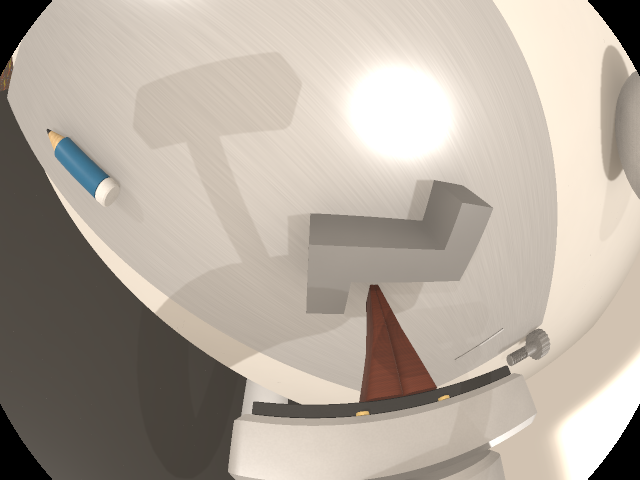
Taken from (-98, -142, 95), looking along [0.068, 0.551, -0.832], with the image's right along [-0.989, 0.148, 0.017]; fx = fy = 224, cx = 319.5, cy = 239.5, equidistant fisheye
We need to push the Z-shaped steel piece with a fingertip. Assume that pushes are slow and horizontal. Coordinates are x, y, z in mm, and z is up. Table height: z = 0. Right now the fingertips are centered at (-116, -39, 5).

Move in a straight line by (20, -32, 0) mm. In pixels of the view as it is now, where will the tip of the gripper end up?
(333, 257)

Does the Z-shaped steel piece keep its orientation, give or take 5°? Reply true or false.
false
